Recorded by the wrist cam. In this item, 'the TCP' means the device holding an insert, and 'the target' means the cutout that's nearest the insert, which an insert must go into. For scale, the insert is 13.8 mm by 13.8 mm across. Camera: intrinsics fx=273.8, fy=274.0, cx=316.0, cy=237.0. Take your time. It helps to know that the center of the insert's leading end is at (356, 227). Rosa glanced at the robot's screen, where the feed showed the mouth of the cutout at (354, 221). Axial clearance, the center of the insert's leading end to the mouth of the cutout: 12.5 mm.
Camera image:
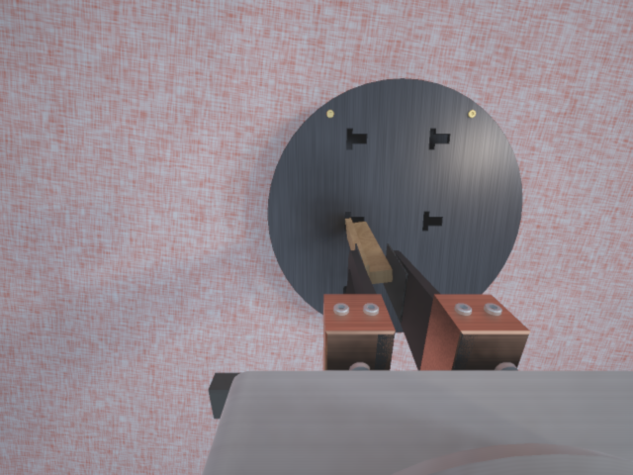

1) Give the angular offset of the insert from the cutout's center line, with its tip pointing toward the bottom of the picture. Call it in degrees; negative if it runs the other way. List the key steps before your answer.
Tip at (356, 227)
50 mm back along its center line: (369, 258)
If it were straight, that would be at (370, 242)
The difference has a component of 16.2 px toward the bottom of the picture
At about 1.89 px/mm, that's 16.2 / 1.89 = 8.6 mm
Its back end leans asin(8.6 / 50) = 10° that way, so its tip points toward the top of the picture
Answer: -10
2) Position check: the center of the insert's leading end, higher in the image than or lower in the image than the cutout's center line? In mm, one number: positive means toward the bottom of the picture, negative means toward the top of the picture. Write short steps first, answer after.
Tip at (356, 227), cutout at (354, 221)
Gap along the axis ≈ 12.5 mm
Pushed straight in, it lands at (353, 224)
Its miss has a component of 3.0 px toward the bottom of the picture
Scale that way ≈ 1.35 px/mm
Offset = 3.0 / 1.35 = 2.2 mm
Answer: +2.2
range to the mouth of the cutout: 20.3 cm
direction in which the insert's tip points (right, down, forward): [0.00, -0.36, 0.93]
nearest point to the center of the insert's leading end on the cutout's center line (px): (357, 223)
